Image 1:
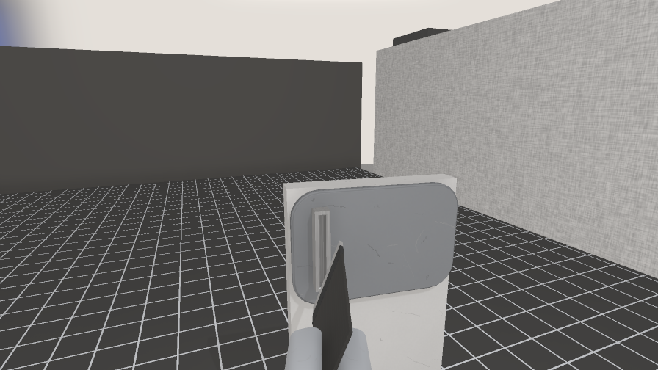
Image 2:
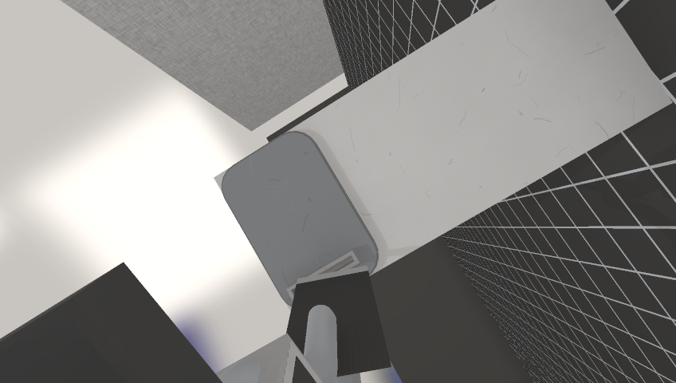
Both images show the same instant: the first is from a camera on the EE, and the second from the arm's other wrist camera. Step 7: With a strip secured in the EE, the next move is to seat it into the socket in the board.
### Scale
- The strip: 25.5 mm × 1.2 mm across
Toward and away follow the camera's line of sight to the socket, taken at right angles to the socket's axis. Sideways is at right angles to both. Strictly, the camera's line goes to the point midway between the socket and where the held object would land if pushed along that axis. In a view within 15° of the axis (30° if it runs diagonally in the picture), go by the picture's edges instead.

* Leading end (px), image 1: [327, 275]
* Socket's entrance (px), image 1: [323, 252]
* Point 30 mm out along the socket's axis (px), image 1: [349, 297]
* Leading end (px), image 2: [332, 273]
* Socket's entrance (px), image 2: [322, 276]
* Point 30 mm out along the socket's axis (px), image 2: [307, 303]
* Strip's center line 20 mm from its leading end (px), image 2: [332, 304]
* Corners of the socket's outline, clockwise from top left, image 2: [291, 290], [350, 255], [354, 261], [294, 295]
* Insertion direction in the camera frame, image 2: [0.09, 0.00, 1.00]
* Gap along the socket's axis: 6.4 mm
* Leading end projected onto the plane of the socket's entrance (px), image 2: [334, 269]
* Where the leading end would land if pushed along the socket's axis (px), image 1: [323, 266]
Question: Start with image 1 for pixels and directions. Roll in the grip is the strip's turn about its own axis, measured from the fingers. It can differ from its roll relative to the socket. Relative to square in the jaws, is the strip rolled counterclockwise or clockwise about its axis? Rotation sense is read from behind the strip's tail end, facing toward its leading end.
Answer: Clockwise
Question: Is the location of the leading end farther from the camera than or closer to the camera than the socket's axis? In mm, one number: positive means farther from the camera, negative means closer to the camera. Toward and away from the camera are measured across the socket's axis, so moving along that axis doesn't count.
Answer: 4.8
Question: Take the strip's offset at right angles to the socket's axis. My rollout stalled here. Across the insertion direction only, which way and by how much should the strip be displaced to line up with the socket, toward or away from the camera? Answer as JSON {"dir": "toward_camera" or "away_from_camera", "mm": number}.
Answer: {"dir": "toward_camera", "mm": 4.8}
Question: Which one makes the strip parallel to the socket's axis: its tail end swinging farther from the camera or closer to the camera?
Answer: Farther
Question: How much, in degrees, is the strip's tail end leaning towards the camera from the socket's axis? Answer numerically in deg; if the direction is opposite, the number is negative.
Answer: 7
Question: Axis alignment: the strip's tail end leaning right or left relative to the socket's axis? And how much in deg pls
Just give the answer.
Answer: Left, 12 degrees
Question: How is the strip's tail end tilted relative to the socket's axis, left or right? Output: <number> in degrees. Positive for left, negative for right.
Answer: 12
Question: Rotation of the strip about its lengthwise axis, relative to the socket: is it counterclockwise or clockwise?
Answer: Clockwise
